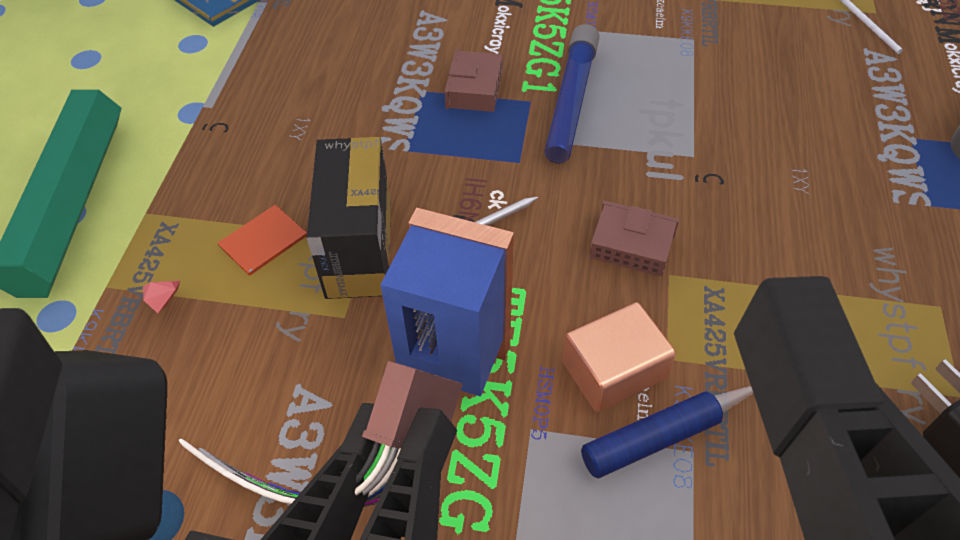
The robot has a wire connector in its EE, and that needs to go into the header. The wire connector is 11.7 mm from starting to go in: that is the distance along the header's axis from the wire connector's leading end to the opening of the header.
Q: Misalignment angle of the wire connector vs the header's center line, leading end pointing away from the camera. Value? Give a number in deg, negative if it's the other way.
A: -26
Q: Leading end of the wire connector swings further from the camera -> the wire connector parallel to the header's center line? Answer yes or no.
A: yes
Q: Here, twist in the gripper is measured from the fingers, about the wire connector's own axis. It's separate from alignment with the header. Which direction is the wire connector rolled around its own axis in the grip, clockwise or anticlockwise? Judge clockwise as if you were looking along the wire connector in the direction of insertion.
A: clockwise
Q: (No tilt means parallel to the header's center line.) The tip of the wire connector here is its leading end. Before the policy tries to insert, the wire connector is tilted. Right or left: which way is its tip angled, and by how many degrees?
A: Left, 7 degrees
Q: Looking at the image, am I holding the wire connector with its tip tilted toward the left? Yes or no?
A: Yes
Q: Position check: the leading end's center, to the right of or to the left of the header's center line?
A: right
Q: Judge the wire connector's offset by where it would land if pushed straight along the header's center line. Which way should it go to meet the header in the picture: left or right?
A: Left
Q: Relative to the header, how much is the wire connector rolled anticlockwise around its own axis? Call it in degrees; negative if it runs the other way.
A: 18
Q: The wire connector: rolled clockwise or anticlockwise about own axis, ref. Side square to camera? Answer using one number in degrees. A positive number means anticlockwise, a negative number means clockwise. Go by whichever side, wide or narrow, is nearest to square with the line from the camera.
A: 31
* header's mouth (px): [421, 336]
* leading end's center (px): [427, 372]
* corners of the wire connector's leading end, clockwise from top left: [388, 360], [415, 368], [462, 383], [437, 375]
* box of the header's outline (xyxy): [401, 305, 439, 365]
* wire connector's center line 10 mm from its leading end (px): [418, 401]
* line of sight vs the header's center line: 62°
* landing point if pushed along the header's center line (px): [439, 343]
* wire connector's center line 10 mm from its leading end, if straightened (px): [415, 397]
